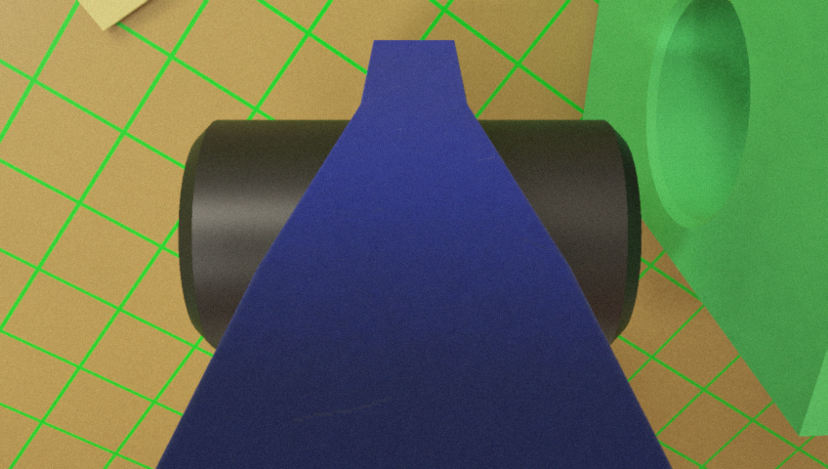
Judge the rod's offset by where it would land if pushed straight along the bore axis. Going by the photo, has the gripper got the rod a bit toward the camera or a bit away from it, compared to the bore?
A bit toward the camera, 5 mm.
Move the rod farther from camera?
Yes
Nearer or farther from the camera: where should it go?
farther
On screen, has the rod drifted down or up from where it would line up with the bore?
Down
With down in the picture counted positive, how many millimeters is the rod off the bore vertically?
16 mm
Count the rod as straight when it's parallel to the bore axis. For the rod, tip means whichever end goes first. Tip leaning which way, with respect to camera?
Toward the camera.
